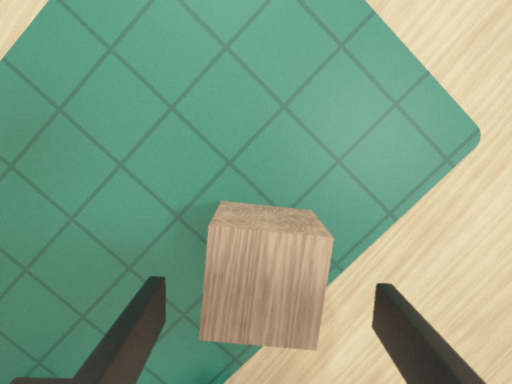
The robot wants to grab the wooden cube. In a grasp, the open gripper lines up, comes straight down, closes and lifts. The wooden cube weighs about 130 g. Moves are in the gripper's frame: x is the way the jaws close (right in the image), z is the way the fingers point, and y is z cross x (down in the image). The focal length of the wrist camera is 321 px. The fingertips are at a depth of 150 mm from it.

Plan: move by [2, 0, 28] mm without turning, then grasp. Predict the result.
It's held firmly, and lifts cleanly.

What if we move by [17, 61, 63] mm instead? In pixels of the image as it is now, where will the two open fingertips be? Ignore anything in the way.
[217, 336] and [355, 340]

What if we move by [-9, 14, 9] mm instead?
[154, 315] and [345, 320]
